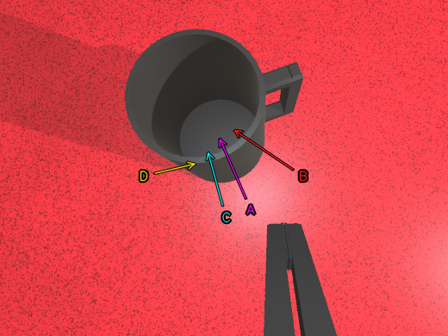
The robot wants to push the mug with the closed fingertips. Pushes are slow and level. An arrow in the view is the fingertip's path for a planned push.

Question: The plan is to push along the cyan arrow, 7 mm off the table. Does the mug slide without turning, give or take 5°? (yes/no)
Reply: no
